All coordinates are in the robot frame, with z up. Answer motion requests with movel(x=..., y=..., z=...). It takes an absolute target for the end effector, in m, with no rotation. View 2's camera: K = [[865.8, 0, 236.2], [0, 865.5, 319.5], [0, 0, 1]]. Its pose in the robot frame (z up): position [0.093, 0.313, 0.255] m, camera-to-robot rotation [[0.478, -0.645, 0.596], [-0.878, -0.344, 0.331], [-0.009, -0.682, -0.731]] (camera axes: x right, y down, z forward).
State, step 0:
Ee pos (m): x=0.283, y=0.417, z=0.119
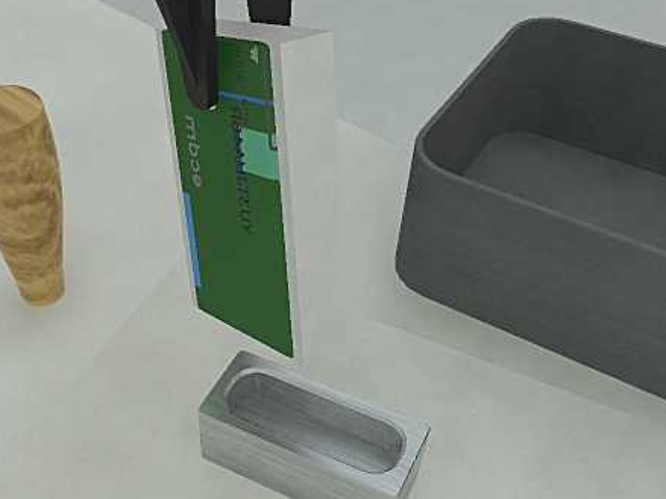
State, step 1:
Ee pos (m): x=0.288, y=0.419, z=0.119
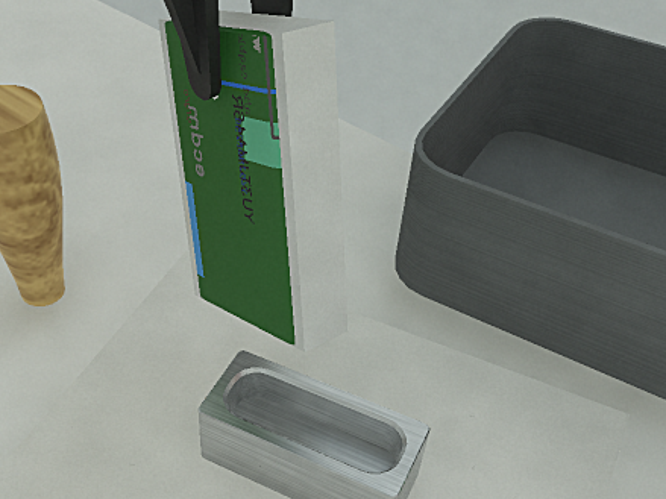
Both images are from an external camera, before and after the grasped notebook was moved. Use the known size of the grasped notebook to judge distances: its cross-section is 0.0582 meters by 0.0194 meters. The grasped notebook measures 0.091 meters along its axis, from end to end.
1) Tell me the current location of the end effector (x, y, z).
x=0.288, y=0.419, z=0.119
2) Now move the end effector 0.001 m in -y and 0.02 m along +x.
movel(x=0.308, y=0.418, z=0.119)
